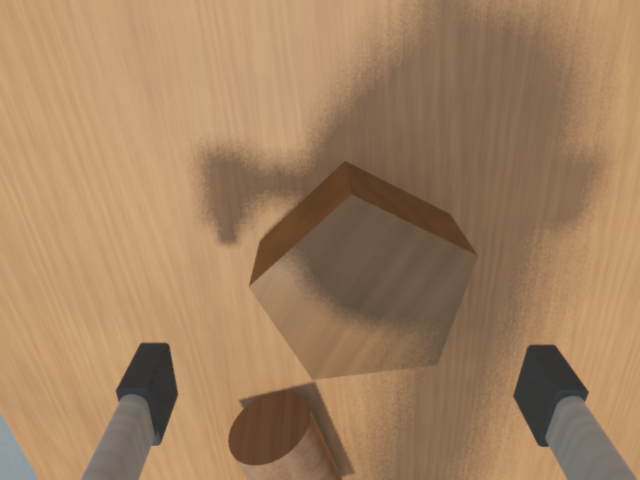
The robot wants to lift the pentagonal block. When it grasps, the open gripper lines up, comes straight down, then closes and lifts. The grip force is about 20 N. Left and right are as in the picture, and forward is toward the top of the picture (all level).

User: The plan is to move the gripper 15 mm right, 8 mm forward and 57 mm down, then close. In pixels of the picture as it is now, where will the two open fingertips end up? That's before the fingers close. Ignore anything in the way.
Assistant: (252, 245) and (500, 247)

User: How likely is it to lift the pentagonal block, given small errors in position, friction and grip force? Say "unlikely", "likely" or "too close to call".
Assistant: too close to call

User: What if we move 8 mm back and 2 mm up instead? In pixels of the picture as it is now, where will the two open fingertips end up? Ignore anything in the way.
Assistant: (176, 396) and (516, 397)

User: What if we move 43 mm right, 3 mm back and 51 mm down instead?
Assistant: (326, 278) and (573, 280)

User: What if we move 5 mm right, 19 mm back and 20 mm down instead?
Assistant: (214, 369) and (497, 371)

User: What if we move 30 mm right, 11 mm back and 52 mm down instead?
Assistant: (294, 295) and (536, 296)
